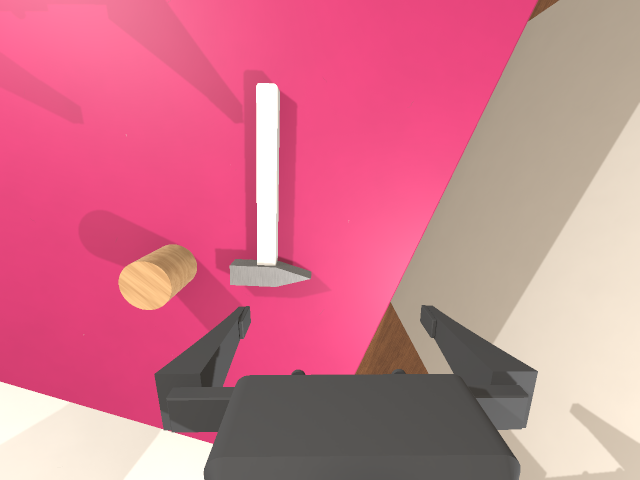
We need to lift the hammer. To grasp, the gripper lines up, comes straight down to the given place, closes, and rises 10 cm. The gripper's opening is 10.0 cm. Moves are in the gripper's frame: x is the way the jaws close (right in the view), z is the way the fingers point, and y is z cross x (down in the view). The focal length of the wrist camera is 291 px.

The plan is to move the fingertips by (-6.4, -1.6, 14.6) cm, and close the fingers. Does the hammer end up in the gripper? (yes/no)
yes

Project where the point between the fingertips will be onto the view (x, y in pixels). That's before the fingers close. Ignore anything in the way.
(267, 232)

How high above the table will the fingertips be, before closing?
1.0 cm

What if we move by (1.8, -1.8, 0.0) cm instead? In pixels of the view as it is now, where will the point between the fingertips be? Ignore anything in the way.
(367, 285)

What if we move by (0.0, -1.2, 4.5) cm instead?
(332, 267)

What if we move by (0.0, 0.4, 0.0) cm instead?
(335, 320)

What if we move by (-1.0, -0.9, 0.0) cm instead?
(319, 300)

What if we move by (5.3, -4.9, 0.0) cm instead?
(433, 231)

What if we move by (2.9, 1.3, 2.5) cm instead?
(376, 312)

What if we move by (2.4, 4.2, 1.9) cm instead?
(367, 354)

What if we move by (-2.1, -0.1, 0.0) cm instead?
(299, 312)
